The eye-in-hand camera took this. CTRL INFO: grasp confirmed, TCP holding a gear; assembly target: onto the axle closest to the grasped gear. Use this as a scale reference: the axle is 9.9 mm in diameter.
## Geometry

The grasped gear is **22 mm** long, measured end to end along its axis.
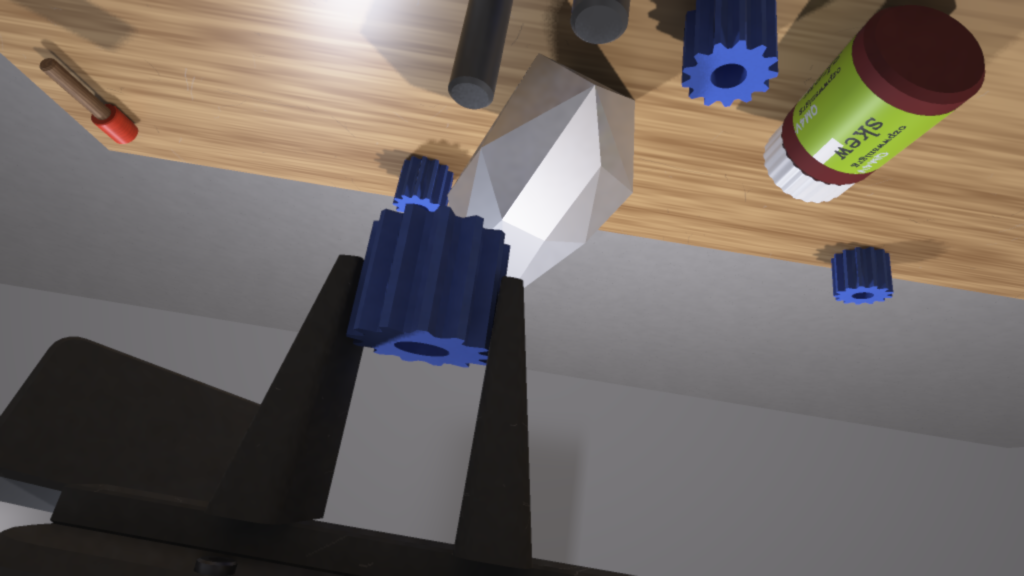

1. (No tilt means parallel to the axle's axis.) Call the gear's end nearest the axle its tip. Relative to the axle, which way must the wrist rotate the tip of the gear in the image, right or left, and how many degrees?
Right, 2 degrees
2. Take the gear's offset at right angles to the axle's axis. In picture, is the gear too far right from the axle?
Yes
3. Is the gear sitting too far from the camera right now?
Yes
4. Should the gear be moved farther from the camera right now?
No
